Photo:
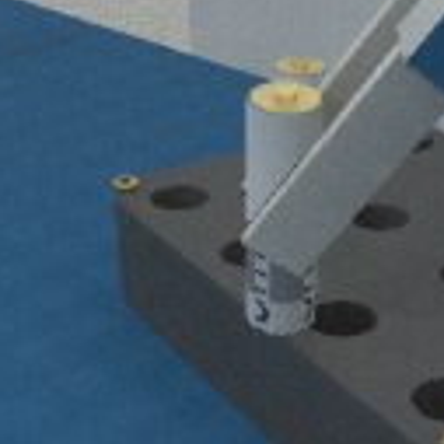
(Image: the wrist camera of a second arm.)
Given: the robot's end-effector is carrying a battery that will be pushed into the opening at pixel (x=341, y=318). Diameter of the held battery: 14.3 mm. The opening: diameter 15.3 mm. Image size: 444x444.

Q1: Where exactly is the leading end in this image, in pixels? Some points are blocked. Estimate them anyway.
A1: [280, 315]
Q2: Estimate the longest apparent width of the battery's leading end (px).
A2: 67 px
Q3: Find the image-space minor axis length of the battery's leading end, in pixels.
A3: 39 px
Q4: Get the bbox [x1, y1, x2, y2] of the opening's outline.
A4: [306, 301, 377, 336]
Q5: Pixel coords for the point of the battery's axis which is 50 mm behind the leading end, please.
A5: [285, 96]
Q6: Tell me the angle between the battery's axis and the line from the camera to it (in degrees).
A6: 54 degrees
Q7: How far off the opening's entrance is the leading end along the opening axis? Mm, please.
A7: 0.9 mm
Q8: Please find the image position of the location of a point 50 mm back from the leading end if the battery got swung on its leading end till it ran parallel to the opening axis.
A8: [279, 85]
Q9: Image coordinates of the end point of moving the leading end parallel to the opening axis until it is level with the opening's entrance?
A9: [280, 319]
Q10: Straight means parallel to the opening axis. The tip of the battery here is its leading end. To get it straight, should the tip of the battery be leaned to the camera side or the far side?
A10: Lean it 6° to the camera side.
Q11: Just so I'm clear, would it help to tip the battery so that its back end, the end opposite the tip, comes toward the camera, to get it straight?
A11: No
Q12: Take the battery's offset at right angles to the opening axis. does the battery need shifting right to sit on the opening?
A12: yes
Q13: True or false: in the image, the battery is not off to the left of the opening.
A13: False
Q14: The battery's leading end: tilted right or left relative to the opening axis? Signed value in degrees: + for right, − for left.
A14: -2
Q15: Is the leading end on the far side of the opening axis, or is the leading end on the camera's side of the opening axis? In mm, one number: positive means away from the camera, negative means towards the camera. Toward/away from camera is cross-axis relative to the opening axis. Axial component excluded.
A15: -0.7
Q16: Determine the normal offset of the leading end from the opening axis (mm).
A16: 13.0 mm
